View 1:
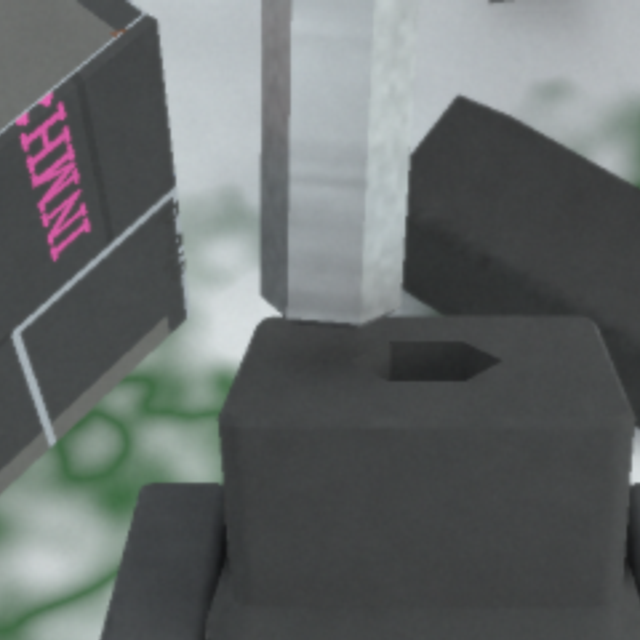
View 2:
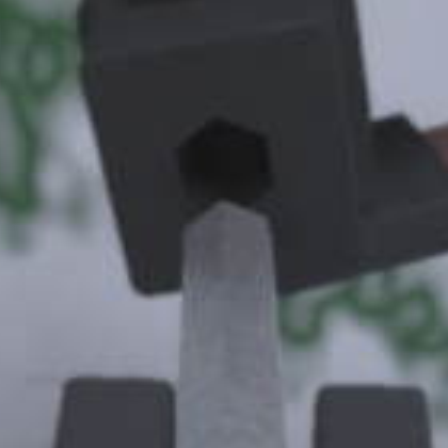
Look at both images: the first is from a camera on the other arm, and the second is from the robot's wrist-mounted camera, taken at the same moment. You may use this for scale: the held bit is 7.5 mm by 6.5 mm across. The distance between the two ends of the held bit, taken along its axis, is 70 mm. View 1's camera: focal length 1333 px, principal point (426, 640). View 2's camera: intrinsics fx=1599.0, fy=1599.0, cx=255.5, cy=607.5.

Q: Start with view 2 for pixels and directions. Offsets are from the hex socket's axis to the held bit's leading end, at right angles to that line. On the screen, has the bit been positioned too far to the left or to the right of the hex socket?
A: It has been positioned too far to the right.

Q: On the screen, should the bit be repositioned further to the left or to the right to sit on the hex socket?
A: It should be repositioned further to the left.

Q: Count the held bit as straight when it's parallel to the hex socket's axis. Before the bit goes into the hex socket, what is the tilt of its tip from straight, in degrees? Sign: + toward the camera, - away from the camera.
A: -5°

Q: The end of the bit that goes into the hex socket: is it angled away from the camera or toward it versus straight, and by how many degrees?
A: Away from the camera, 5°

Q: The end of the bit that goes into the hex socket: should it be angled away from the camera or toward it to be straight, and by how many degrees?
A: Toward the camera, 5°

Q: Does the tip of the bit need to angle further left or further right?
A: Further right

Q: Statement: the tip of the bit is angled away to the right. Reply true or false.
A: false

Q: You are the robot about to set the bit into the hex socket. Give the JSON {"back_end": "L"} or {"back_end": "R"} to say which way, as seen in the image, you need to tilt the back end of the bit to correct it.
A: {"back_end": "L"}

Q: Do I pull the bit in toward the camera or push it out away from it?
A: Pull it in toward the camera, 5 mm.

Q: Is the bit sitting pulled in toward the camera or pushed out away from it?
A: Pushed out away from the camera, 5 mm.
